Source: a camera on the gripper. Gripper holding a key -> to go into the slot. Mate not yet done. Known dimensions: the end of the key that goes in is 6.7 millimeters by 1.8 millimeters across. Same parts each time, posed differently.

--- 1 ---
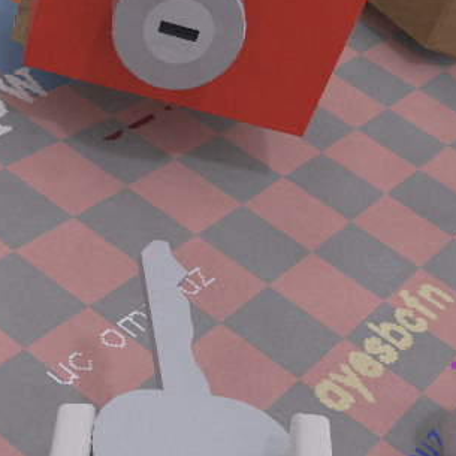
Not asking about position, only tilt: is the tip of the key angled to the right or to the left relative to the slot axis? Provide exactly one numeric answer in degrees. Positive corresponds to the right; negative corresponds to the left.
-6
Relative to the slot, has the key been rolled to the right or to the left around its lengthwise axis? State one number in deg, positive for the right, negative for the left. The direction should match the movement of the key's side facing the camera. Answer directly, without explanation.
1
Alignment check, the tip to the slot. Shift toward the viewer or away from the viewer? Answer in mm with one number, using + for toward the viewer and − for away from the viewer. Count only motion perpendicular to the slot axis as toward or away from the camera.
1.3
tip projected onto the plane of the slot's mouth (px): [153, 39]
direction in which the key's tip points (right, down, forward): [-0.10, -0.78, 0.62]

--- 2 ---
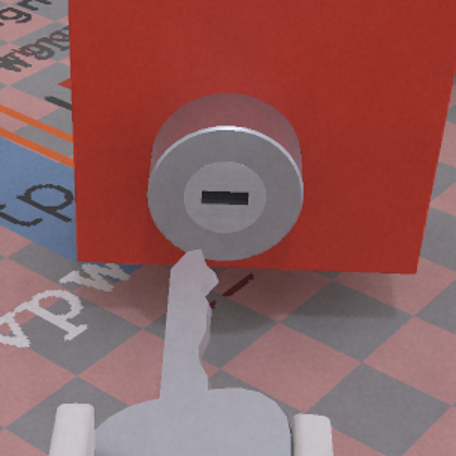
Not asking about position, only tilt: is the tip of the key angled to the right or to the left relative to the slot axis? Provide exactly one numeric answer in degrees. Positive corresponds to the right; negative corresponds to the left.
1
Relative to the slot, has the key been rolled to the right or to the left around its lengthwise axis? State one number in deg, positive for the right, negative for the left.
-19
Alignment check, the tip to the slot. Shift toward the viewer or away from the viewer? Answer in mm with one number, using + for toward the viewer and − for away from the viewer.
0.4
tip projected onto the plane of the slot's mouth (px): [198, 199]
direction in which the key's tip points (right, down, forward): [0.09, -0.75, 0.66]

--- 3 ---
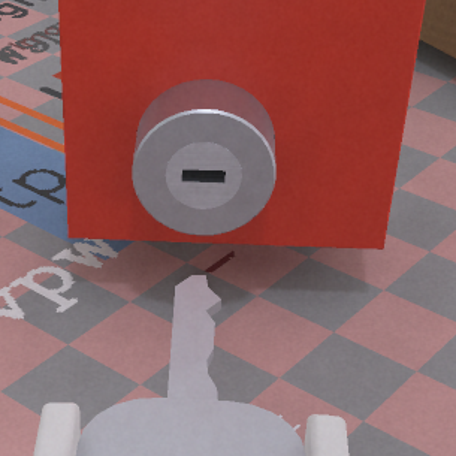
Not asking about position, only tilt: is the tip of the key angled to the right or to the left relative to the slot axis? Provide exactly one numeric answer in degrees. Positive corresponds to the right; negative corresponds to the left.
0
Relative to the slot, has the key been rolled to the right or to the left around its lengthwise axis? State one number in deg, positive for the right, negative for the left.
0
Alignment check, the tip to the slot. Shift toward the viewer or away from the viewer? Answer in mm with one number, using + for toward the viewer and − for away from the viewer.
0.0
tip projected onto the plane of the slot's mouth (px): [203, 176]
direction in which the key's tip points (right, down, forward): [0.09, -0.65, 0.75]

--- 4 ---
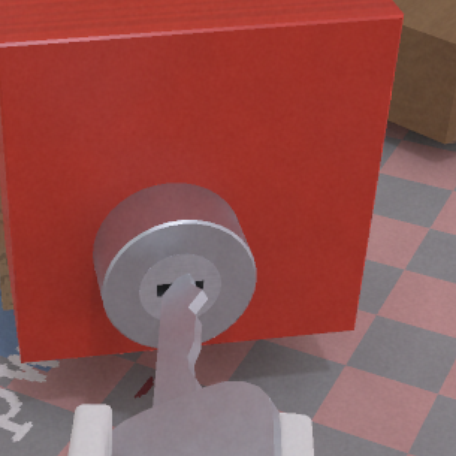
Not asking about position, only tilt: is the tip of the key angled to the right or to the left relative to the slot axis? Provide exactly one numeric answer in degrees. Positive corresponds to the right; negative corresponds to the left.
12
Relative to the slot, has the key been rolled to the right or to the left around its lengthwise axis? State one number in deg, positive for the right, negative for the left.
-31
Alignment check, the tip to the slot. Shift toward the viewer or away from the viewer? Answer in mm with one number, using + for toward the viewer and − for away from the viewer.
-4.3
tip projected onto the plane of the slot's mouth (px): [180, 264]
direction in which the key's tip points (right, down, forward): [0.09, -0.65, 0.75]

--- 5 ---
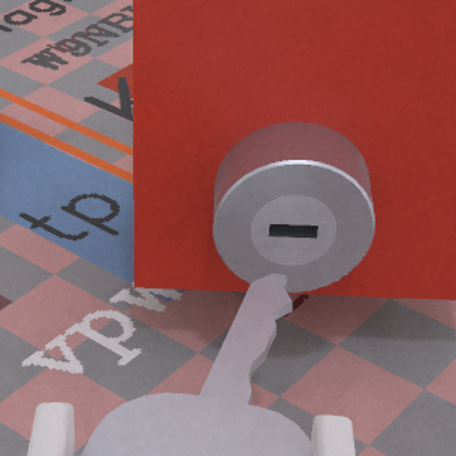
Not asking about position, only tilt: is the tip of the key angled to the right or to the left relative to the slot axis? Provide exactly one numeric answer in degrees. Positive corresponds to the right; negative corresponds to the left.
16
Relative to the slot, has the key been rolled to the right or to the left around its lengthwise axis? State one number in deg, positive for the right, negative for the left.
-5
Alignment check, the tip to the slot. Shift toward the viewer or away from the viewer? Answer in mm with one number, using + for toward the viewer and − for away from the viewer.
1.8
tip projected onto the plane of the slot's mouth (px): [278, 241]
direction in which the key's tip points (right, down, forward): [0.36, -0.65, 0.67]

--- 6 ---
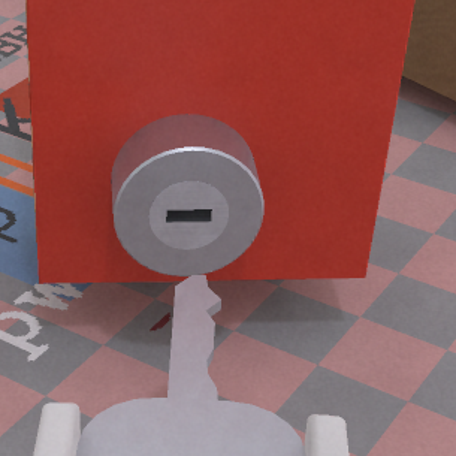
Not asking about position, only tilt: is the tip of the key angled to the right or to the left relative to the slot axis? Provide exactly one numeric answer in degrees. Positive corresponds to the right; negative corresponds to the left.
7
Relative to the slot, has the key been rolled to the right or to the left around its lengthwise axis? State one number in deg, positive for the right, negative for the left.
-1
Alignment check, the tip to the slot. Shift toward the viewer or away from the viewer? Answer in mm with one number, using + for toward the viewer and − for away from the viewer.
0.0
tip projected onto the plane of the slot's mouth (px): [188, 216]
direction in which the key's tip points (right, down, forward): [0.09, -0.65, 0.75]
